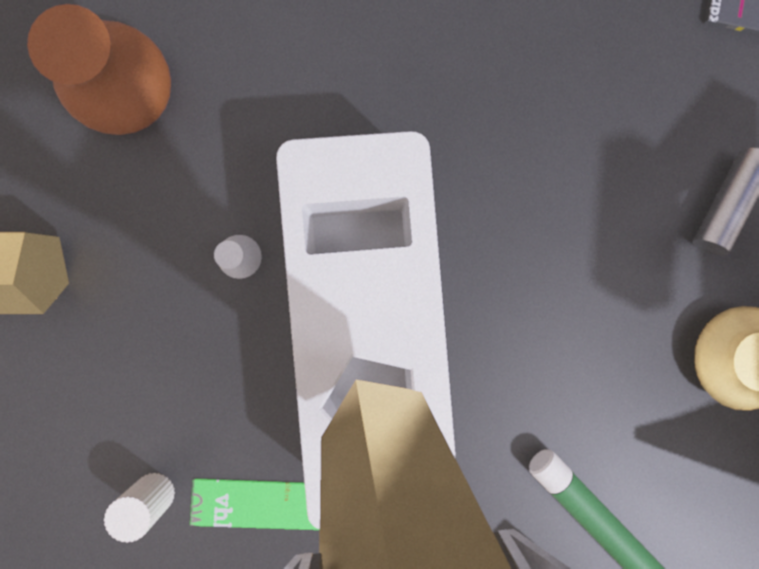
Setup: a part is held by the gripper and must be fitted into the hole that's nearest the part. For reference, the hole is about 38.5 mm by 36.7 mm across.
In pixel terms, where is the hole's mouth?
(372, 403)

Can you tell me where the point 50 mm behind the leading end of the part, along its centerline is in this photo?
(402, 531)

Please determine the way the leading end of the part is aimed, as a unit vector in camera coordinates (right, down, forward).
[-0.14, -0.17, 0.98]

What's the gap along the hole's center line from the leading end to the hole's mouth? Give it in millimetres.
Unclear when looking along the axis: roughly 24 to 45 mm. A look from the side would help.

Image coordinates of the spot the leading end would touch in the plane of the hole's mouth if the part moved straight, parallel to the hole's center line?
(376, 403)

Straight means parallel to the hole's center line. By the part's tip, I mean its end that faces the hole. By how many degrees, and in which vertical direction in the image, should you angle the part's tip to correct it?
9° down

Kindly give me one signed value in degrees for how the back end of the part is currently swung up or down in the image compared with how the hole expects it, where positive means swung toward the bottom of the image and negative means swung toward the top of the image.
+9°

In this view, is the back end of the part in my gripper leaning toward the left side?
No

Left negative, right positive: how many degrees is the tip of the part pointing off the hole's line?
-5°

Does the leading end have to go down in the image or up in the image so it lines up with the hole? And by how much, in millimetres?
up, 0.2 mm

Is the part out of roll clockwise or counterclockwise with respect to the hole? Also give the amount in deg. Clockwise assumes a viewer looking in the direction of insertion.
0°
